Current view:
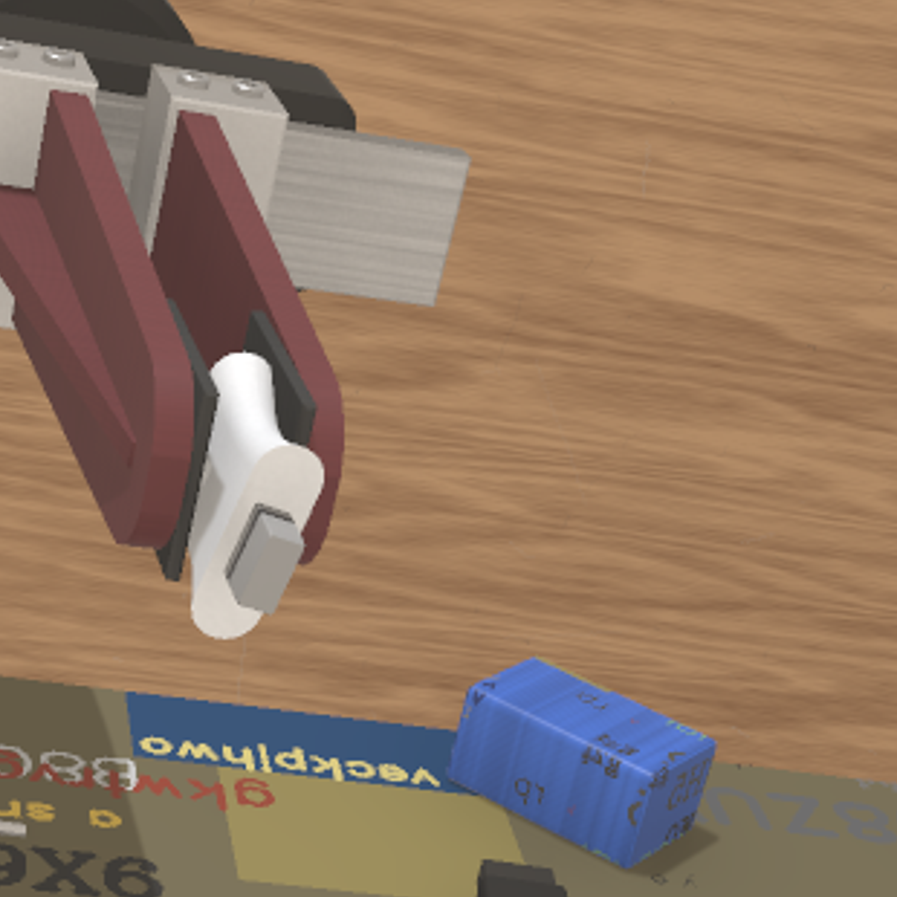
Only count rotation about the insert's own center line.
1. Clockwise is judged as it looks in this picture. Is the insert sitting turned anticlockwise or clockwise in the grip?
clockwise
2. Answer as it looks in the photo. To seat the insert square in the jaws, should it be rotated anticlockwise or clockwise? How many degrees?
anticlockwise, 12.1°
